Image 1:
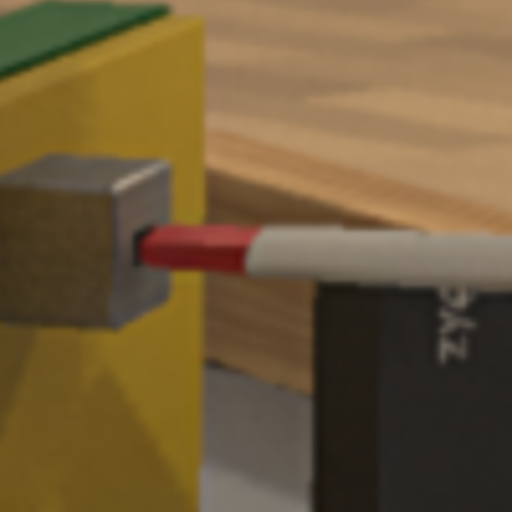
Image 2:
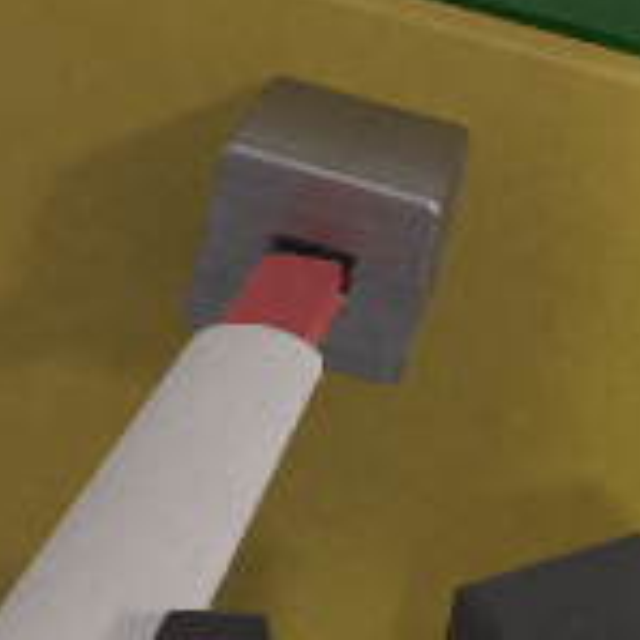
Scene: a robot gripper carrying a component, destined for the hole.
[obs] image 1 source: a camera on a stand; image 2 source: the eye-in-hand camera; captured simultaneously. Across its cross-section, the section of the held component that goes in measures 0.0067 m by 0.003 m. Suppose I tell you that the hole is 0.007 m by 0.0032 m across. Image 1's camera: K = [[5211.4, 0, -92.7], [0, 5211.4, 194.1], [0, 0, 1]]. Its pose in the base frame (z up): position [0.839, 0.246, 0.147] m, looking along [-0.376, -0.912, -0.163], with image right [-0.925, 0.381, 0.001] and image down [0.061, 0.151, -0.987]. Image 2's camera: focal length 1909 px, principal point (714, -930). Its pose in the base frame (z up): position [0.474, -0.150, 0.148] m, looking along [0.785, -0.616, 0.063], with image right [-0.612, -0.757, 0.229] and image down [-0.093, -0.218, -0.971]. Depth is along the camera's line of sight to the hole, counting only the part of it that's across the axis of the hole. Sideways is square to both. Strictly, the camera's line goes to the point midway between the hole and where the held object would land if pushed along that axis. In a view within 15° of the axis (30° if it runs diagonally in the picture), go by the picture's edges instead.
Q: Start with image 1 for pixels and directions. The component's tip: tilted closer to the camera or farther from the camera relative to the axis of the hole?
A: farther

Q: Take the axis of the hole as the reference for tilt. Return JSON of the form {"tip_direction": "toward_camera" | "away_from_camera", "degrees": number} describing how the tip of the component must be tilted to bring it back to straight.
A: {"tip_direction": "toward_camera", "degrees": 2}
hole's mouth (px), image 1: (144, 245)
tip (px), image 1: (149, 245)
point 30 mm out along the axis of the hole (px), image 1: (420, 263)
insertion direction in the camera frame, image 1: [-0.94, -0.06, 0.35]
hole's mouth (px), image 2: (308, 266)
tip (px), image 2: (306, 271)
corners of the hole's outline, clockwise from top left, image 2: (273, 236), (353, 259), (343, 298), (264, 274)
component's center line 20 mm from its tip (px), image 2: (221, 413)
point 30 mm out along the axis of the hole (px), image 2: (183, 508)
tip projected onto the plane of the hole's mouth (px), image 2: (308, 267)
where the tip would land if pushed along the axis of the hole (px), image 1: (144, 245)
